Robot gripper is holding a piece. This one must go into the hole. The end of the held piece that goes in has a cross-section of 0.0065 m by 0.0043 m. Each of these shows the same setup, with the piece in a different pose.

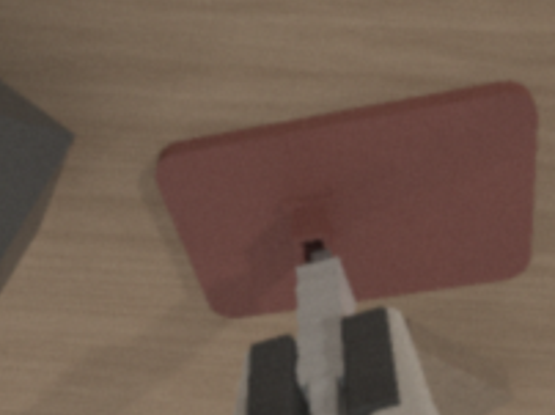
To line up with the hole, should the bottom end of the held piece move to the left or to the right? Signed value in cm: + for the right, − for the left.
-0.23
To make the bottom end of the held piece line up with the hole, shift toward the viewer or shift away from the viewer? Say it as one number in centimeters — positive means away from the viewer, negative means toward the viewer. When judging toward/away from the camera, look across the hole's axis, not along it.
-0.25
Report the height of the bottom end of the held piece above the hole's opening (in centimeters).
0.05 cm

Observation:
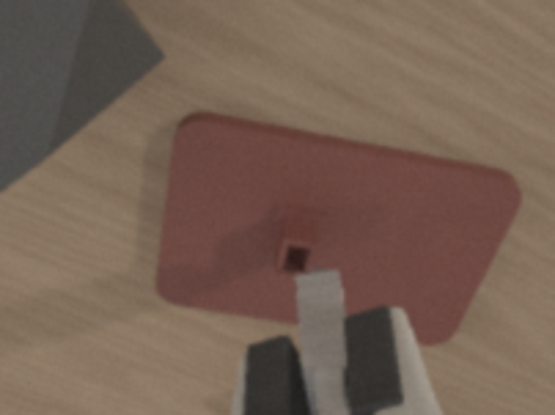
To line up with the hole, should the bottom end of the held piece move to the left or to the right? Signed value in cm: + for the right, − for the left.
-0.50
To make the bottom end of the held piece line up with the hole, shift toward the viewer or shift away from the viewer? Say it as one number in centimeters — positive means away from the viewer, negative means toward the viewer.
-0.20
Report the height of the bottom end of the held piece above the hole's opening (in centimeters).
0.52 cm

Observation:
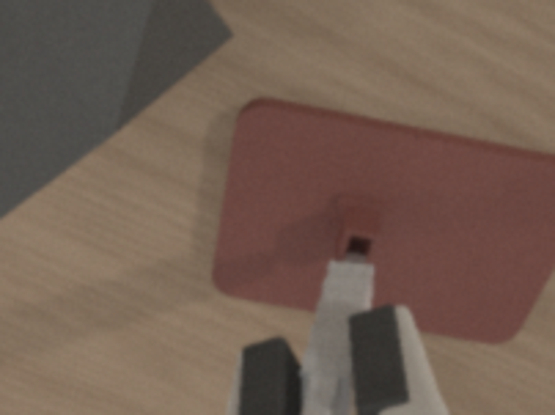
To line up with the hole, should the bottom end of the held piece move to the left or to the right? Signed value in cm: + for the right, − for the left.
0.05
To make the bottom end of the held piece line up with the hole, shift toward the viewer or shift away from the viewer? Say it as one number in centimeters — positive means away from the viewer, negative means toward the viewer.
-0.18
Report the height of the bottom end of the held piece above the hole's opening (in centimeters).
0.33 cm

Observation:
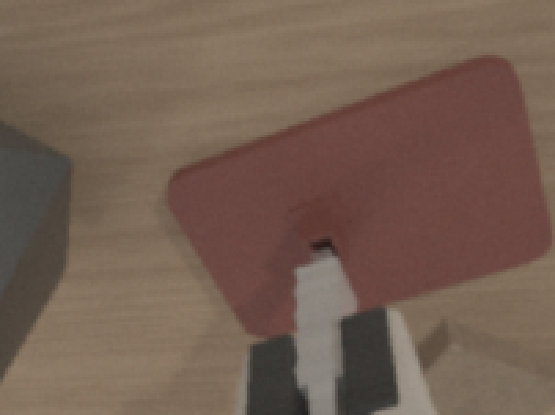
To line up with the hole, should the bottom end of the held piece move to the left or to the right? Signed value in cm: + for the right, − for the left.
0.00
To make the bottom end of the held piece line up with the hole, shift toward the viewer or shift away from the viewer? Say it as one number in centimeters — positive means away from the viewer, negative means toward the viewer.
0.00
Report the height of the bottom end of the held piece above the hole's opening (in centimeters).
0.33 cm
